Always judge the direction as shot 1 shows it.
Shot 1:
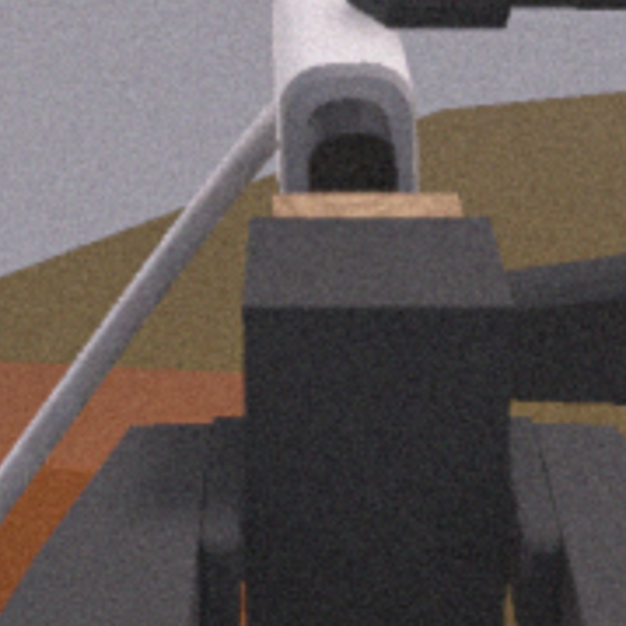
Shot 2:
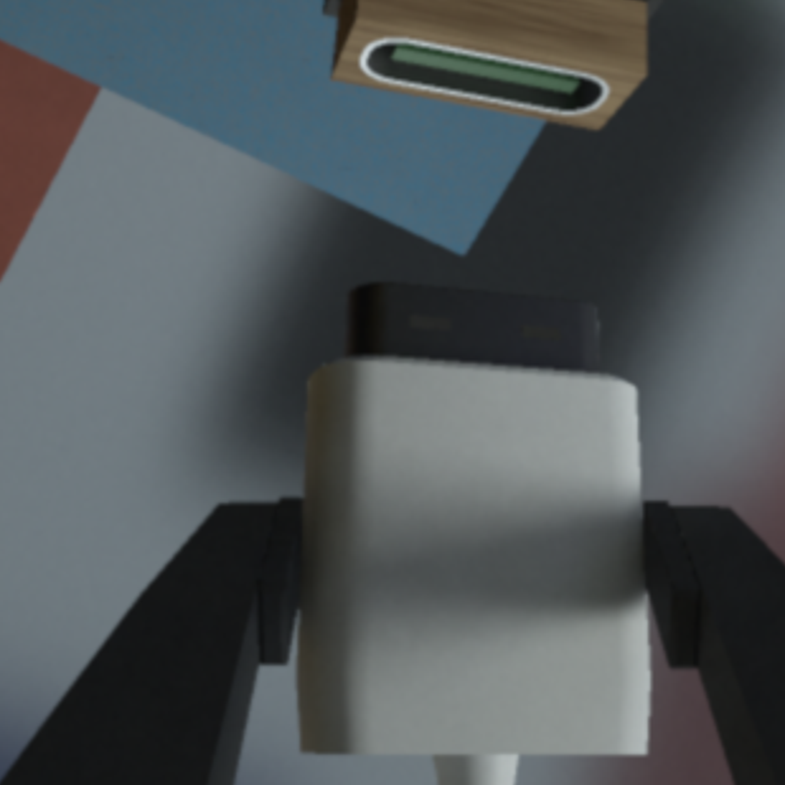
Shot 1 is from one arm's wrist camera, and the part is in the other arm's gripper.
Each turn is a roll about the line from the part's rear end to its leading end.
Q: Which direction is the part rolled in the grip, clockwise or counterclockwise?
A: Counterclockwise

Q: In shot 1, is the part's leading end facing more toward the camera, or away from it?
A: Toward

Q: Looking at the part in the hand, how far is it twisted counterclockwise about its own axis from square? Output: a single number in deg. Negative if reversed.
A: 16.7
